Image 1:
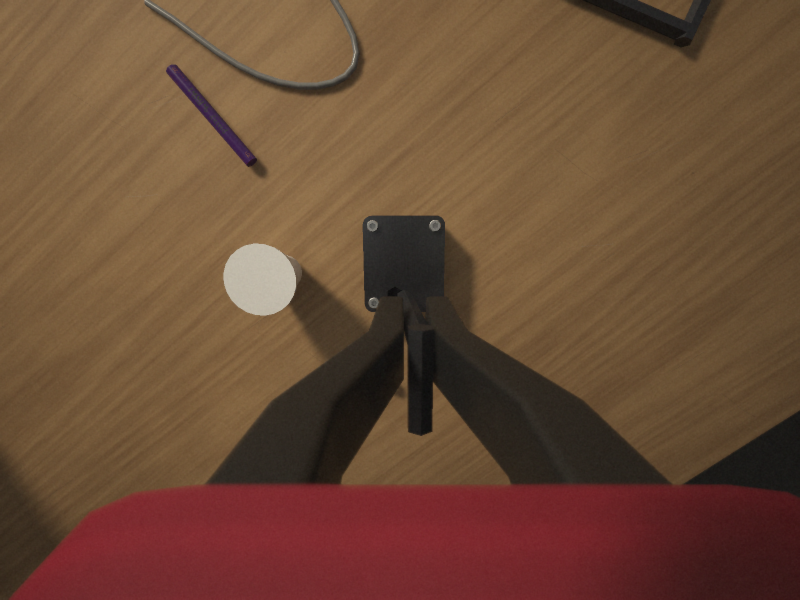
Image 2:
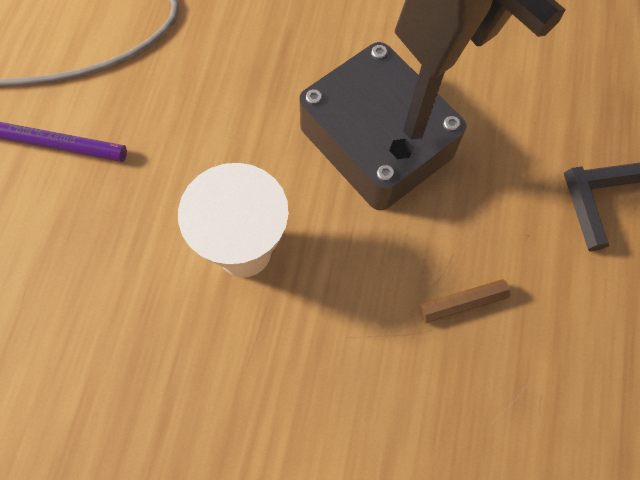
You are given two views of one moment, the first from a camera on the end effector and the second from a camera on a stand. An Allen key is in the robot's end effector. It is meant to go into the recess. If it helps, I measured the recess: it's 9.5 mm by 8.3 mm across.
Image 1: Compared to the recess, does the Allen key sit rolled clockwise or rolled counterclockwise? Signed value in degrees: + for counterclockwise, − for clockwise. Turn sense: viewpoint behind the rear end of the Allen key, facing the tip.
0

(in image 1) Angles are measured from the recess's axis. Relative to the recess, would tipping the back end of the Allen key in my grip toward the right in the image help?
No

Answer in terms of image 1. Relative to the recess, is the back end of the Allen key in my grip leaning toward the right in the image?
Yes

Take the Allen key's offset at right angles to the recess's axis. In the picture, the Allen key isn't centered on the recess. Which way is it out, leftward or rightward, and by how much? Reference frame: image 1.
Rightward, 5.0 mm

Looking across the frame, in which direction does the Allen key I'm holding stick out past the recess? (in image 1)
To the right.

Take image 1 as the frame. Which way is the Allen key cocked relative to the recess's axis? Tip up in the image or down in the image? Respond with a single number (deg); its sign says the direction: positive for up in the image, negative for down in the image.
-1

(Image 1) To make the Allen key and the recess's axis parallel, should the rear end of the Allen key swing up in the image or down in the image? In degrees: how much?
down, 1°

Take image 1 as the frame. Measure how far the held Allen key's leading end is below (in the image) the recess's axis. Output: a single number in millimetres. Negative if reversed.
-0.1
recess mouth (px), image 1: [395, 295]
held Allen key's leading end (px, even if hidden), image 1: [404, 297]
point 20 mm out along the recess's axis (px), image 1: [394, 301]
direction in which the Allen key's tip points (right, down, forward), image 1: [-0.05, -0.17, 0.98]
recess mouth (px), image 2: [401, 148]
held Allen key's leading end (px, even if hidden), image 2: [414, 131]
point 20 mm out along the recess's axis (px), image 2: [408, 120]
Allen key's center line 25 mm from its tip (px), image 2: [426, 89]
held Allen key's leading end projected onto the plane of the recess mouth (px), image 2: [411, 141]
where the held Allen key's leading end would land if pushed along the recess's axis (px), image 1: [404, 294]
